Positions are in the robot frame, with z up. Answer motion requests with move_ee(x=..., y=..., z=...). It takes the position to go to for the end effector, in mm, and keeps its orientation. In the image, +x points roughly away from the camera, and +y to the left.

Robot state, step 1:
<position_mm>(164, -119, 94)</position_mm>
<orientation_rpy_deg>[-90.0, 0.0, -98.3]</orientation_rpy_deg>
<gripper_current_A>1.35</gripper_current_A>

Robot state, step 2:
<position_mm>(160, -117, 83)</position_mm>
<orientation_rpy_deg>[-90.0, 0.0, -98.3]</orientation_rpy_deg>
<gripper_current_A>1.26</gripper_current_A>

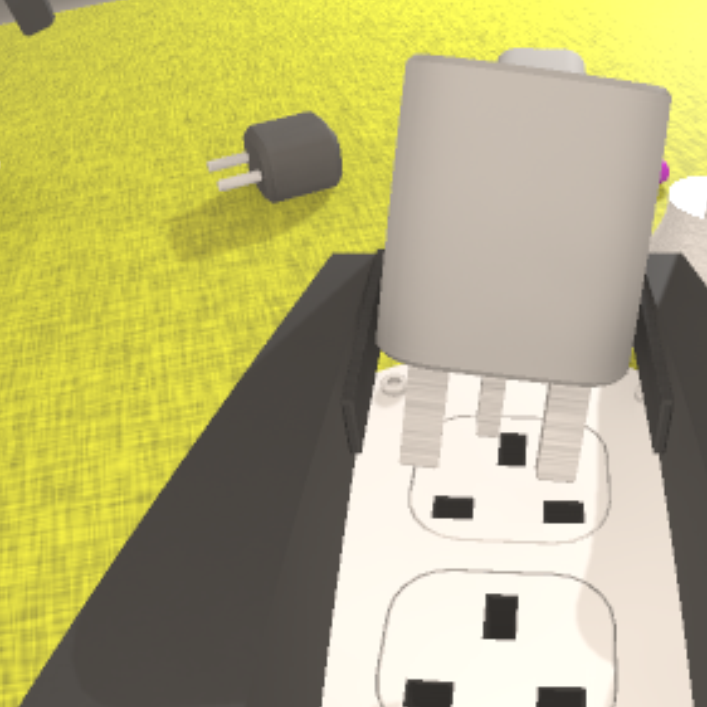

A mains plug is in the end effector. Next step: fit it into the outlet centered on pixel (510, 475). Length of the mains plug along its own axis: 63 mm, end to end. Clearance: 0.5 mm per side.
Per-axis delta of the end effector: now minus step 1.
(-4, 2, -11)

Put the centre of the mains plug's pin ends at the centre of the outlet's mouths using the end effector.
move_ee(x=175, y=-123, z=58)
